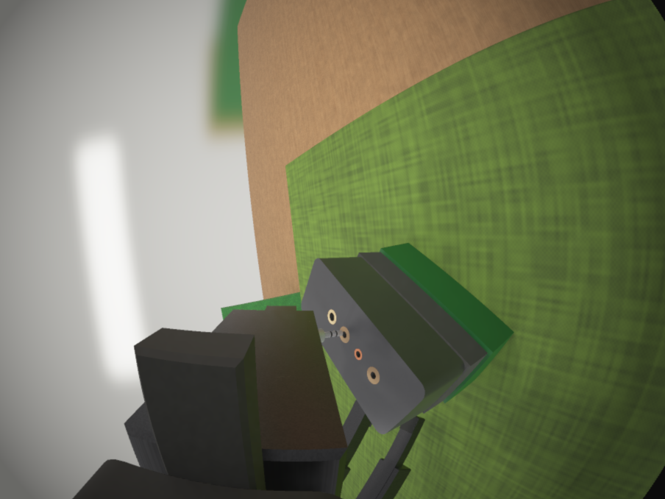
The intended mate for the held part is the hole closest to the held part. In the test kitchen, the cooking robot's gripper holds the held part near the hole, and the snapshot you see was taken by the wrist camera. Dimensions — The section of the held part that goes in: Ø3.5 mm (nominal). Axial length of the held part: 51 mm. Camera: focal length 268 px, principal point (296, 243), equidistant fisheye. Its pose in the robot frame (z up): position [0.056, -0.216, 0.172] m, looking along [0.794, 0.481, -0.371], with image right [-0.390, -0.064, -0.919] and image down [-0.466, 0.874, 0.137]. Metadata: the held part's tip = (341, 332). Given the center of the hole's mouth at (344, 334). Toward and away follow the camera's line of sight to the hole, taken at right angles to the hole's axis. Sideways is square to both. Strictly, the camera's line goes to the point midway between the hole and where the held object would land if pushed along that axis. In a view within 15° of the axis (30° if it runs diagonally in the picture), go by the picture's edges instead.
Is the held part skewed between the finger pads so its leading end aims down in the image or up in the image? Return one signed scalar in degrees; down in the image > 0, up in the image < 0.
3
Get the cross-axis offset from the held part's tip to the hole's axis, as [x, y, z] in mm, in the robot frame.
[-2.2, -0.5, -0.1]
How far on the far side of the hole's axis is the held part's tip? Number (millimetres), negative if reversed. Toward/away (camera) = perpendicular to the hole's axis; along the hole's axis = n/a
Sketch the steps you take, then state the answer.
Leading end at (341, 332), hole at (344, 334)
Gap along the axis ≈ 0.2 mm
Pushed straight in, it lands at (342, 332)
Its miss has a component of 1.7 px farther from the camera
Scale that way ≈ 0.96 px/mm
Offset = 1.7 / 0.96 = 1.8 mm
Final answer: 1.8
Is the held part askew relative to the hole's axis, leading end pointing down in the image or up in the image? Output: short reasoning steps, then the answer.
Leading end at (341, 332)
10 mm back along its center line: (327, 334)
If it were straight, that would be at (327, 335)
The difference has a component of 1.3 px up in the image
At about 1.7 px/mm, that's 1.3 / 1.7 = 0.8 mm
Its tail end leans asin(0.8 / 10) = 5° that way, so its leading end points down in the image
Final answer: Down
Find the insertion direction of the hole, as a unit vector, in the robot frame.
[0.01, 0.16, -0.99]
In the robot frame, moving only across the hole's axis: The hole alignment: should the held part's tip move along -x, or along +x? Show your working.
Move down in the image ≈ 1.4 mm, along [-0.78, 0.62, 0.09]
Move farther from the camera ≈ -1.8 mm, along [0.63, 0.77, 0.13]
x: 1.4 × -0.78 + -1.8 × 0.63 = -2.2 mm
Final answer: -x
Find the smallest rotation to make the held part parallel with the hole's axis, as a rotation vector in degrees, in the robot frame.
[-2, -4, -1]
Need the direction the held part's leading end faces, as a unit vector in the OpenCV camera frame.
[0.91, 0.06, 0.40]
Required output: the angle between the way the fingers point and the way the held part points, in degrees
66°
